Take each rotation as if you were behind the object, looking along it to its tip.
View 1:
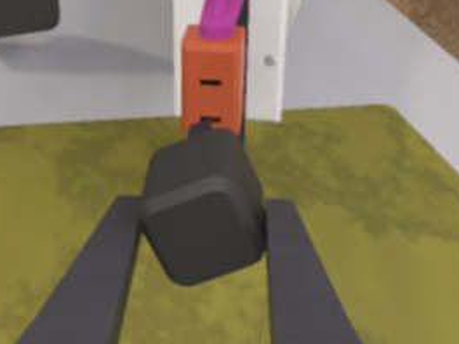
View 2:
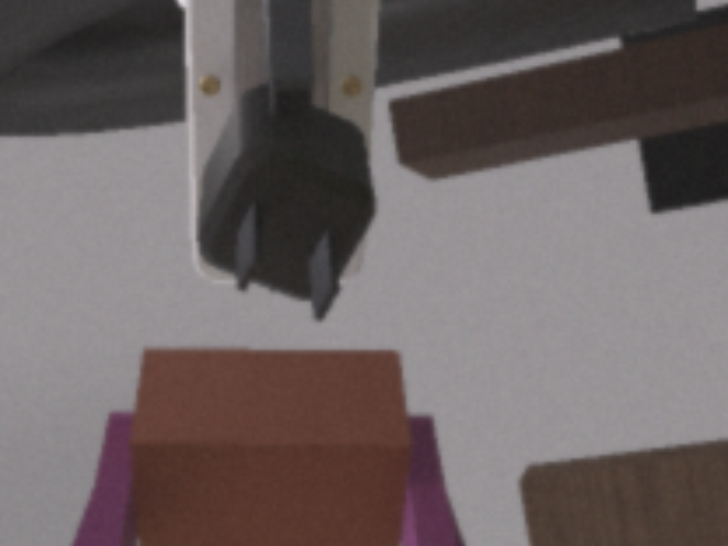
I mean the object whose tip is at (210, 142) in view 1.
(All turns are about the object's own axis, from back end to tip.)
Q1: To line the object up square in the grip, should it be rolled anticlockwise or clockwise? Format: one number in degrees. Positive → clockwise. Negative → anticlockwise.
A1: 24
